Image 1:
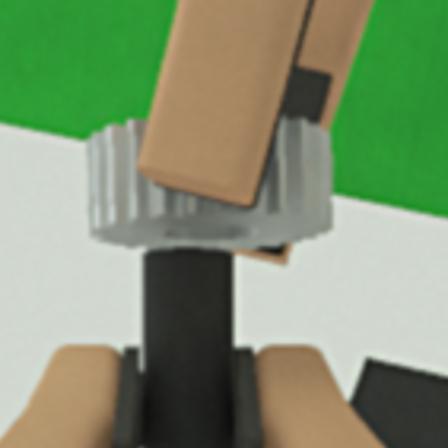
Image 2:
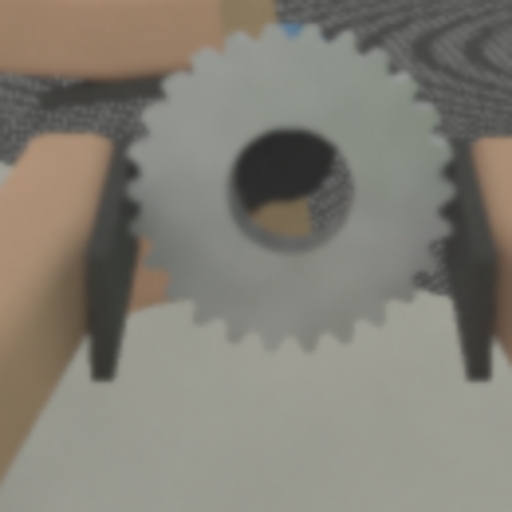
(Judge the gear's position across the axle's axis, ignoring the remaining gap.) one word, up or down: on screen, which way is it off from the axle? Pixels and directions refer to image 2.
down

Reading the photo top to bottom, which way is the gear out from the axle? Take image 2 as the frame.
Toward the bottom

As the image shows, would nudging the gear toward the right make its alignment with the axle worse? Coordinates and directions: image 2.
Yes

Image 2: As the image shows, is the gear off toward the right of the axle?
Yes

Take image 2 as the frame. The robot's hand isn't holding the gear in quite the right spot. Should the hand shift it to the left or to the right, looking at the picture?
It should shift it to the left.
